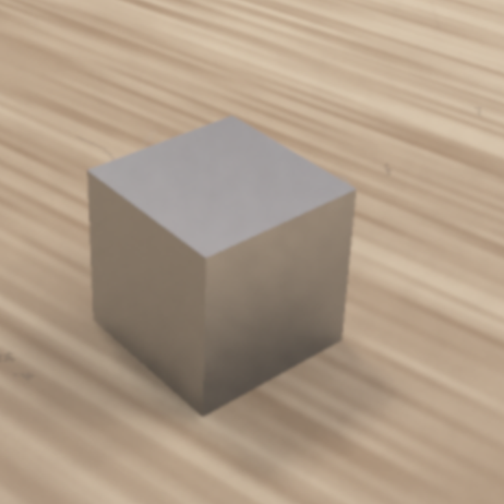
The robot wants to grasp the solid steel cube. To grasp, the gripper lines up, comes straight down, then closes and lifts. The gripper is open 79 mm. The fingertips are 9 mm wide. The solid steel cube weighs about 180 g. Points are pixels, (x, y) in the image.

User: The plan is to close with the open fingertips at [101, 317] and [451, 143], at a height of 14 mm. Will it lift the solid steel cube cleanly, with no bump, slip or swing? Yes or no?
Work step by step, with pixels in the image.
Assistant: Way in: clear.
The fingers overlap it by 14 mm from their tips.
Width at the pads: 28 mm
Once gripped, the pads press on it head-on.
Weight: about 180 g
Center of mass: [218, 257], 0 mm horizontally from the middle of where it's gripped
The pads can hold that.
Answer: Yes
